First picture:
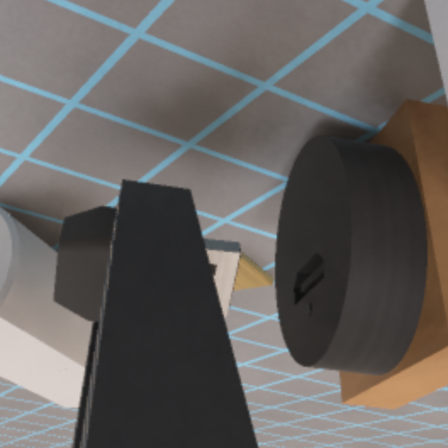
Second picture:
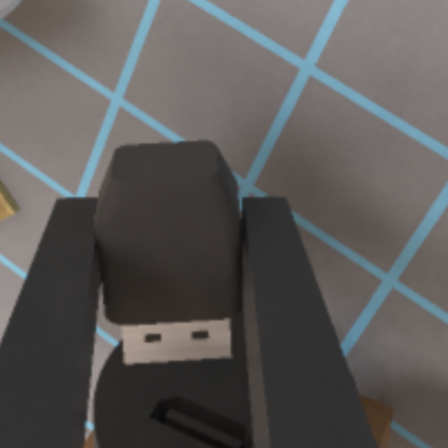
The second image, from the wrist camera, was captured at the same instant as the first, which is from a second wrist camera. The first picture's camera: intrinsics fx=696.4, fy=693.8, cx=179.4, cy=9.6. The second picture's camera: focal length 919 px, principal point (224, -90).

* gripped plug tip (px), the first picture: (233, 276)
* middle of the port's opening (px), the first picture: (307, 277)
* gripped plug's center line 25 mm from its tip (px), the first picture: (87, 261)
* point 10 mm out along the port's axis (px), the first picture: (250, 269)
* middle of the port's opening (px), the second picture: (203, 424)
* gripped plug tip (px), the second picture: (178, 348)
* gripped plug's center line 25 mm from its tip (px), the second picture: (167, 192)
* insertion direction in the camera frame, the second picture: [-0.03, 0.93, 0.37]
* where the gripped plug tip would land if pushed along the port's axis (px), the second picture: (177, 413)
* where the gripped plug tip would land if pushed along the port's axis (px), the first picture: (299, 285)
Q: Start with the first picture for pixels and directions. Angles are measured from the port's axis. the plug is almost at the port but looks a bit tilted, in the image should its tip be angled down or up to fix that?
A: its tip should be angled down.
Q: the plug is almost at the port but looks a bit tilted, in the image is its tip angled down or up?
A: its tip is angled up.
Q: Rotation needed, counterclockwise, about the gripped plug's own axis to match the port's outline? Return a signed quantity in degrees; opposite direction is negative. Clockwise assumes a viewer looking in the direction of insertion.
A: -28.5
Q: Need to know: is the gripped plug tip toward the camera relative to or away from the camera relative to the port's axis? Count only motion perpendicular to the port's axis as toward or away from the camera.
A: away
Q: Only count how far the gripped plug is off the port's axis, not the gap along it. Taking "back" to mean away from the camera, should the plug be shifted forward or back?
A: forward
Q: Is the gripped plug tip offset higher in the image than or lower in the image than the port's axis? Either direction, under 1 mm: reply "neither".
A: lower
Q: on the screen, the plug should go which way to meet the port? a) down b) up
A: b
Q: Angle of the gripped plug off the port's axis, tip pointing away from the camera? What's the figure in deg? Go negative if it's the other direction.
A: -4.0
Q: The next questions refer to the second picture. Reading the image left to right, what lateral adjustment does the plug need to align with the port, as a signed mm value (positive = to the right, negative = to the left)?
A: +4 mm
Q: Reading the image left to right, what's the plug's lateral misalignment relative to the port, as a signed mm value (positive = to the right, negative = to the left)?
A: -4 mm
